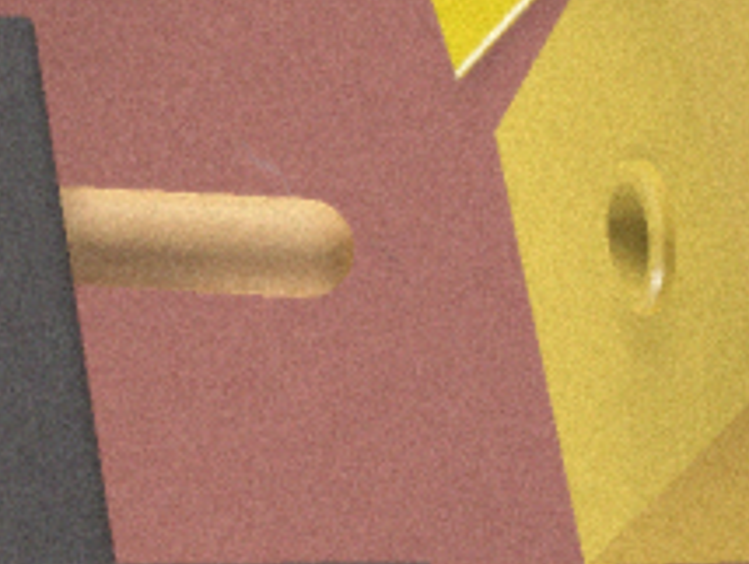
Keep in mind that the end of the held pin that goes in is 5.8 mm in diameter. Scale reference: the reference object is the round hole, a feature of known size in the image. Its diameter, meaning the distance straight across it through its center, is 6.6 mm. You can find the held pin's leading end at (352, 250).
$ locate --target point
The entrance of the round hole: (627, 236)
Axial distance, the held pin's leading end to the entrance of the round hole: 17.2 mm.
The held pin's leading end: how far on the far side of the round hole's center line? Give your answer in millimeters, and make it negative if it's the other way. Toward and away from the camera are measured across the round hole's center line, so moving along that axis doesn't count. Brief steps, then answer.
Leading end at (352, 250), round hole at (627, 236)
Gap along the axis ≈ 17.2 mm
Pushed straight in, it lands at (632, 244)
Its miss has a component of 4.1 px nearer to the camera
Scale that way ≈ 6.17 px/mm
Offset = 4.1 / 6.17 = 0.7 mm
Final answer: -0.7

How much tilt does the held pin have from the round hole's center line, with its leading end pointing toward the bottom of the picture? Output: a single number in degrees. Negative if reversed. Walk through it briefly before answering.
Leading end at (352, 250)
10 mm back along its center line: (185, 241)
If it were straight, that would be at (188, 254)
The difference has a component of 12.3 px toward the top of the picture
At about 16.98 px/mm, that's 12.3 / 16.98 = 0.7 mm
Its back end leans asin(0.7 / 10) = 4° that way, so its leading end points toward the bottom of the picture
Final answer: 4

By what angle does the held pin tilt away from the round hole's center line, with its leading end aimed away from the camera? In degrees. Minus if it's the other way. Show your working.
Leading end at (352, 250)
10 mm back along its center line: (185, 241)
If it were straight, that would be at (188, 254)
The difference has a component of 3.2 px further from the camera
At about 2.96 px/mm, that's 3.2 / 2.96 = 1.1 mm
Its back end leans asin(1.1 / 10) = 6° that way, so its leading end points nearer to the camera
Final answer: -6
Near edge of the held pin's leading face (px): (356, 250)
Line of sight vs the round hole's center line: 69°
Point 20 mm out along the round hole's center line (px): (304, 243)
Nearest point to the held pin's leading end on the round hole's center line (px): (349, 242)
